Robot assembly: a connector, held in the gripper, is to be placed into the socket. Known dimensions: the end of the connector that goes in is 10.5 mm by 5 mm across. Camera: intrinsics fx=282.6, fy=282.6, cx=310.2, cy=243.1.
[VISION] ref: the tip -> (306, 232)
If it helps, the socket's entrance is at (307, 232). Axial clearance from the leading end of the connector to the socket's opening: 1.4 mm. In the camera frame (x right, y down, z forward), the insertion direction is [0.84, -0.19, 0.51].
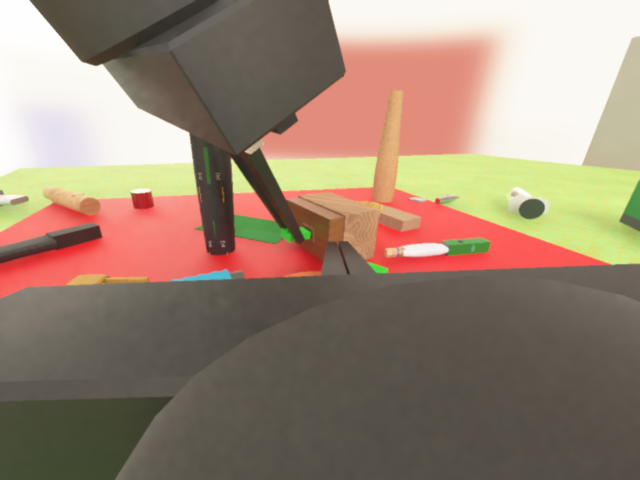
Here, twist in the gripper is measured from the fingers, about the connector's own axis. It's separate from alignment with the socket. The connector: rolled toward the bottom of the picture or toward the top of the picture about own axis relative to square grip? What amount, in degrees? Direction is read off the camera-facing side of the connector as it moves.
Unclear from this view: somewhere between 19.0 degrees up and 14.0 degrees down. A closer look or another angle would help.
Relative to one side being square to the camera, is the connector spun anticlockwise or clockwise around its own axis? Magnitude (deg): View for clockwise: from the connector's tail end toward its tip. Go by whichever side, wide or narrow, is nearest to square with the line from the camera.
Hard to tell from this view: probably between 45.0 degrees clockwise and 12.0 degrees clockwise. I'd look again from closer, or from another side.
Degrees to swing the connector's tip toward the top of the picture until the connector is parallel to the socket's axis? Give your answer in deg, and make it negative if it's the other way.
3.2
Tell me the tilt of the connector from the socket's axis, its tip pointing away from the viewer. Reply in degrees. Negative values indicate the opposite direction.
7.9
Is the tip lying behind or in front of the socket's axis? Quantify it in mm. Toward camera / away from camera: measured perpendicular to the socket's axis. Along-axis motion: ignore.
0.4 mm in front
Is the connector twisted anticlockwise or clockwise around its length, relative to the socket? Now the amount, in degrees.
Hard to tell from this view: probably between 30.0 degrees clockwise and 3.0 degrees anticlockwise. A closer look or another angle would help.
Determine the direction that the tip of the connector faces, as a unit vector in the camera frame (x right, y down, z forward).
[0.77, -0.12, 0.63]
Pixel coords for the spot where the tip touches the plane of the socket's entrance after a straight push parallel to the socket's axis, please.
(307, 232)
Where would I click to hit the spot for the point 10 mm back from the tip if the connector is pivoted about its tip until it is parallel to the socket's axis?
(294, 235)
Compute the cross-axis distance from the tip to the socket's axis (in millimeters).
0.4
